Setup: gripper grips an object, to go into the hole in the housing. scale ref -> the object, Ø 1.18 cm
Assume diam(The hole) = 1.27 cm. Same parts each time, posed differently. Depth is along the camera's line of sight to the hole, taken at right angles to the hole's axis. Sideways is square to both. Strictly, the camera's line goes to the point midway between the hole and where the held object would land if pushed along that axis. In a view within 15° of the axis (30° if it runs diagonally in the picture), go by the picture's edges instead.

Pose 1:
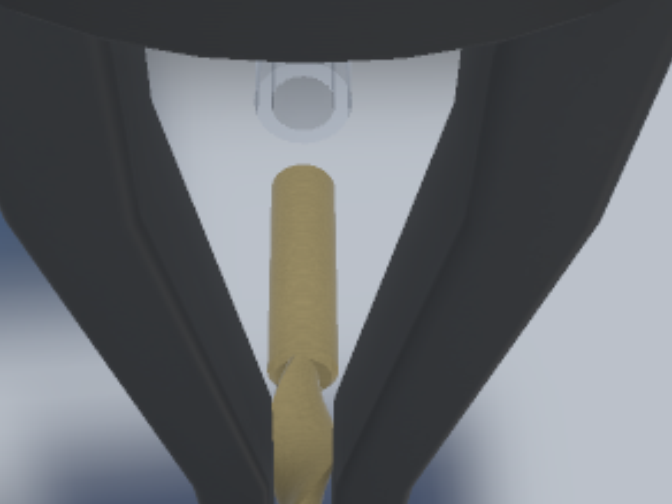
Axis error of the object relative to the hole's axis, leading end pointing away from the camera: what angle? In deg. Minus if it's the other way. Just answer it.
0
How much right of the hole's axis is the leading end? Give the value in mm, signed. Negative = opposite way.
0.0
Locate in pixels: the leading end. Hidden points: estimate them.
[303, 185]

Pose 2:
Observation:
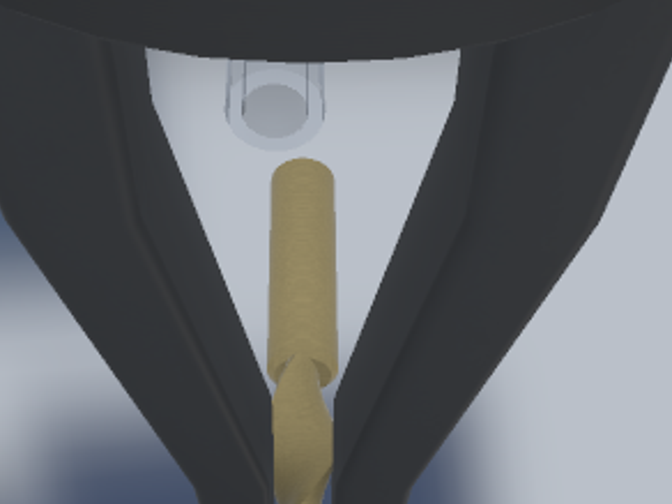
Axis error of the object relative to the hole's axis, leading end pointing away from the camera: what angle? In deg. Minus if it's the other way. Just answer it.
0
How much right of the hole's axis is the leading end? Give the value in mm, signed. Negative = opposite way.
5.4
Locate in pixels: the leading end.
[302, 178]

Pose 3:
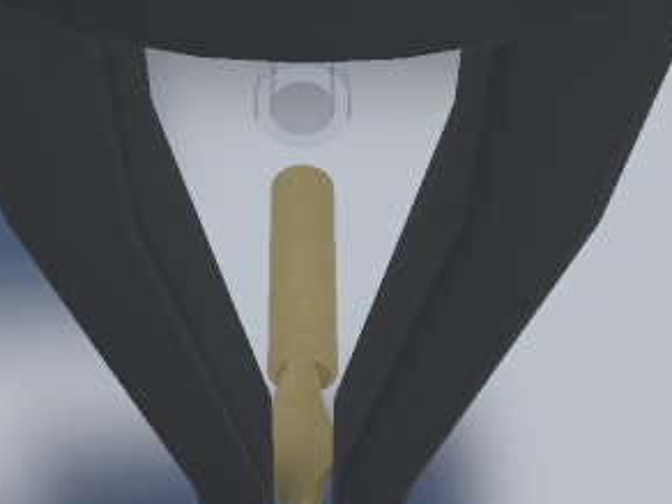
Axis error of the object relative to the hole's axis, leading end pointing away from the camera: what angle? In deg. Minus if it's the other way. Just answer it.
0
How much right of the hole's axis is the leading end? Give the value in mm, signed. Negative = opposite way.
0.0
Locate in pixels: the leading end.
[302, 185]

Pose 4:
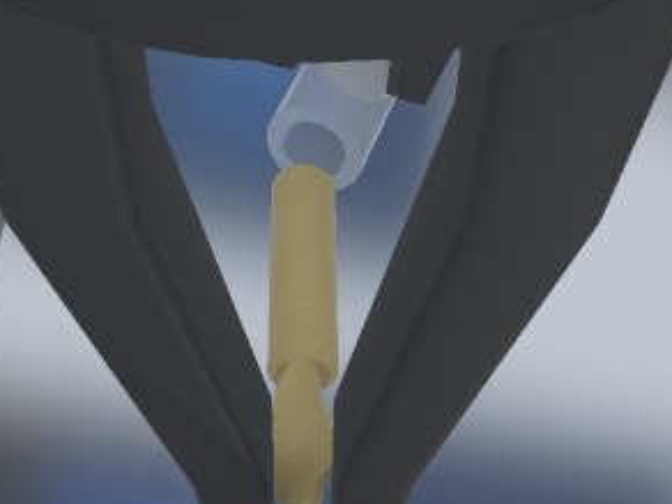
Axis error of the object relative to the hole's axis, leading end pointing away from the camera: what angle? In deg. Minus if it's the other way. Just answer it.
9
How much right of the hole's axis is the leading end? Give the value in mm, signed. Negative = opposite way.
1.2
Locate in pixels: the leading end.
[303, 185]

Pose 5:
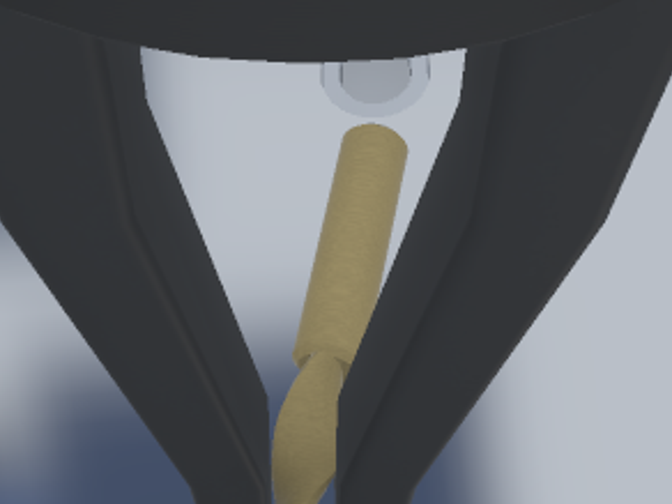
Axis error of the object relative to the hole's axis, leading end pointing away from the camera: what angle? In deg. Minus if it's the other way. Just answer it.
-6
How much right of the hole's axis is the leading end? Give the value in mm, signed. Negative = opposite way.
-0.4
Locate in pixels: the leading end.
[375, 142]

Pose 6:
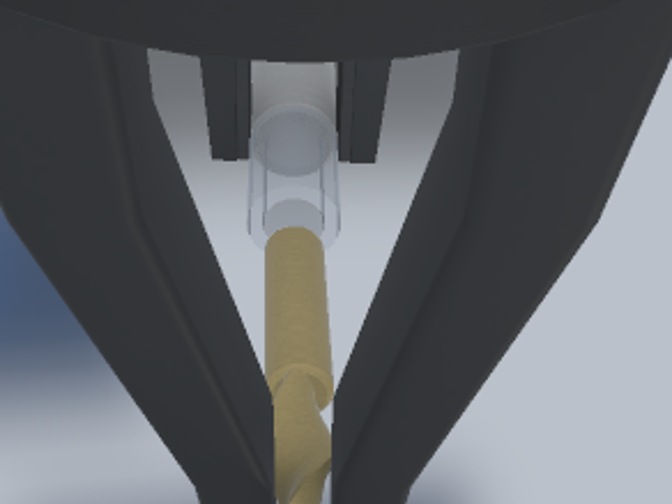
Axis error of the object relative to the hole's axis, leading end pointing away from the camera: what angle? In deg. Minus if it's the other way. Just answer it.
9
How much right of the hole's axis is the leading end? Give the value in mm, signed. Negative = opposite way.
0.0
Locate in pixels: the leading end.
[294, 249]

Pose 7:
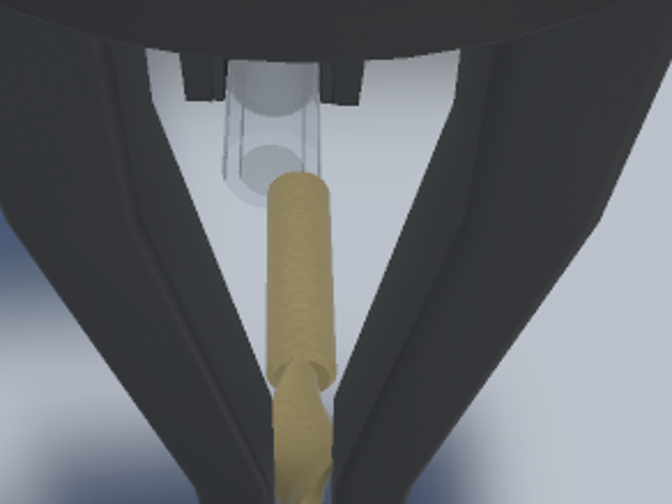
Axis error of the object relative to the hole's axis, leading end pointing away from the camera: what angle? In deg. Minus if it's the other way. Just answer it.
1
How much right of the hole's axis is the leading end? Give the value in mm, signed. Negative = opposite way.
5.2
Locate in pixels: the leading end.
[298, 192]

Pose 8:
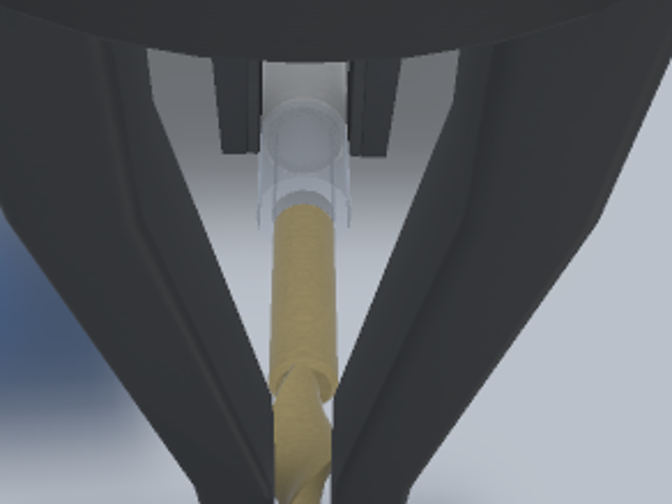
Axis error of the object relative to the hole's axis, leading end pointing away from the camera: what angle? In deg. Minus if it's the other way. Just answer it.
2
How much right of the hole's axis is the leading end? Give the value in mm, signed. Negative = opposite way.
0.0
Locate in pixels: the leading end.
[303, 226]
